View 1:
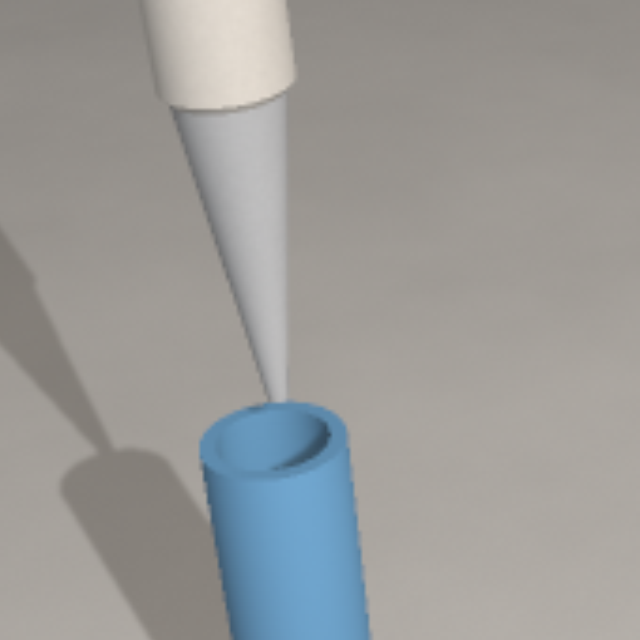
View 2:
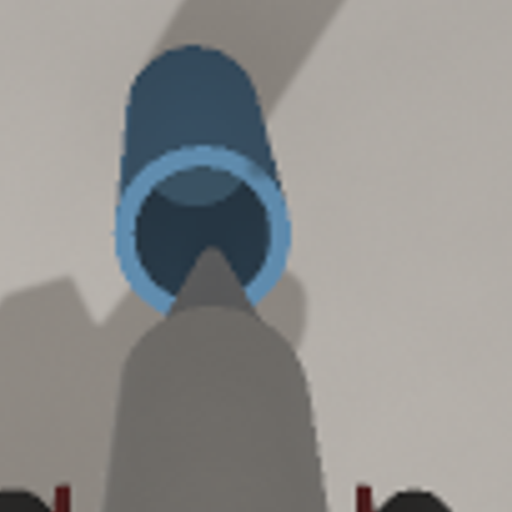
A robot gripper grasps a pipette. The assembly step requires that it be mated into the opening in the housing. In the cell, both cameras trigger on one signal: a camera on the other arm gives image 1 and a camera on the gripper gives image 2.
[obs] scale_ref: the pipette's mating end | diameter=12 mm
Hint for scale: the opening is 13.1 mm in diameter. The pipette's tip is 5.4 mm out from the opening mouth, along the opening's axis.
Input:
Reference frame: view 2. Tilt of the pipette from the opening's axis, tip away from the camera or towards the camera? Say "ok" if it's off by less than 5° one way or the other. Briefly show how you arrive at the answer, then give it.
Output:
If it were straight, the pipette would be seen about 16° from end-on
It's seen about 16° from end-on
Its tail end leans 16 - 16 = 0°
Answer: ok
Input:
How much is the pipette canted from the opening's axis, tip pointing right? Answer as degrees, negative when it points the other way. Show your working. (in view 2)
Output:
Tip at [211, 261]
50 mm back along its center line: [213, 476]
If it were straight, that would be at [232, 484]
The difference has a component of 18.9 px left
At about 15.49 px/mm, that's 18.9 / 15.49 = 1.2 mm
Its tail end leans asin(1.2 / 50) = 1° that way, so its tip points right
Answer: 1
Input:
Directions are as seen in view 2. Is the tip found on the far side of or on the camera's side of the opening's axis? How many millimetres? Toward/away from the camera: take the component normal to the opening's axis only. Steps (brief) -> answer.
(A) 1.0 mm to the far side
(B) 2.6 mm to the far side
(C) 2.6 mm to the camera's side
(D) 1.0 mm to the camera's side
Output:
View 2: tip at [211, 261], opening at [202, 234]
View 1: tip at [278, 397], opening at [273, 439]
Let g be the gap along the axis, d the offset away from view 2's camera, and s the offset to the right in view 2
s ≈ 0.7 mm
In view 2 it looks 2.4 mm out along the axis: 0.27 g + 0.96 d - 0.01 s = 2.4
In view 1 it looks 4.6 mm out along the axis: 0.85 g - 0.3 d + 0.42 s = 4.6
Solving: g = 5.4 mm, d = 1.0 mm
Answer: A
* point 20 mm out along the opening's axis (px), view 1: [250, 281]
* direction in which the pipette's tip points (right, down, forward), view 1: [0.07, 0.83, 0.55]
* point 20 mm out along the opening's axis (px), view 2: [207, 299]
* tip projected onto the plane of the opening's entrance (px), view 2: [210, 245]
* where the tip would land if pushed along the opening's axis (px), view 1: [284, 438]
